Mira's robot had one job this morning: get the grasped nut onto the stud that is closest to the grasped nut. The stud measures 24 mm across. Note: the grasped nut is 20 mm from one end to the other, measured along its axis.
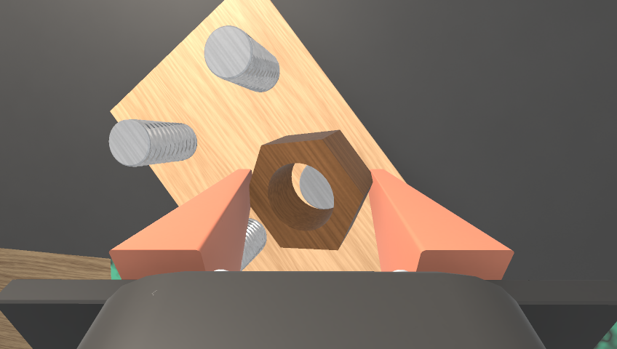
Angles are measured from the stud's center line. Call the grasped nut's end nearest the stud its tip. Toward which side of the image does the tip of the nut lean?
Right
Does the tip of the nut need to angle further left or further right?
Further left
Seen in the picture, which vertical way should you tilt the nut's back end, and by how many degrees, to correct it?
Up, 10°
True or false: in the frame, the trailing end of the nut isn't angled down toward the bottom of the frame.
False
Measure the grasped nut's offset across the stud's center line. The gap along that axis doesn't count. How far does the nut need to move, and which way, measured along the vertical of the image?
3.5 mm toward the bottom
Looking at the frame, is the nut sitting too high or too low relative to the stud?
Too high
